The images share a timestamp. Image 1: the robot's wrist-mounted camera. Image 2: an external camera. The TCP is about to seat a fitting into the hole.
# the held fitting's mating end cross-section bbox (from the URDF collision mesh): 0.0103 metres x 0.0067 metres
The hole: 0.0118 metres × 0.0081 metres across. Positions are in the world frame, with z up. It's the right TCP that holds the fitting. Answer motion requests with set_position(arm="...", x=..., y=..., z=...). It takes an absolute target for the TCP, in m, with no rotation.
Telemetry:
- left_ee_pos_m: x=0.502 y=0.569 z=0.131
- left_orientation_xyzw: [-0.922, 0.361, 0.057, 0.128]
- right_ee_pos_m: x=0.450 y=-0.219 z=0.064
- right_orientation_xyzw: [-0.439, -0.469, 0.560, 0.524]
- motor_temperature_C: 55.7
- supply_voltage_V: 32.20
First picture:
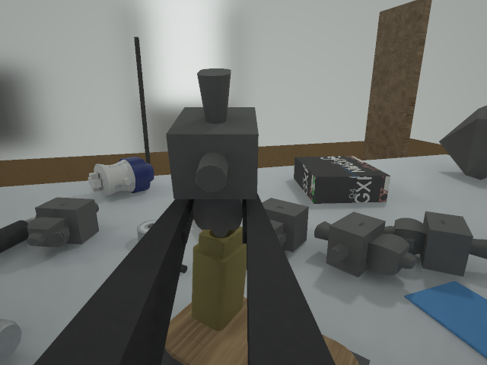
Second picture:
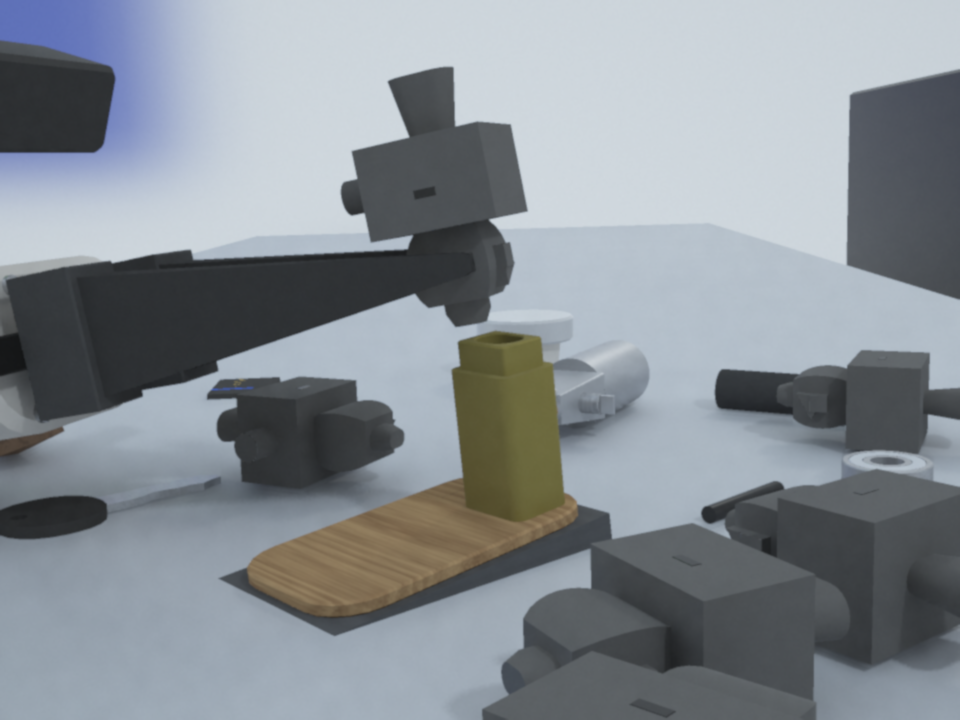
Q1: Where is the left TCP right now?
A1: x=0.502 y=0.569 z=0.131
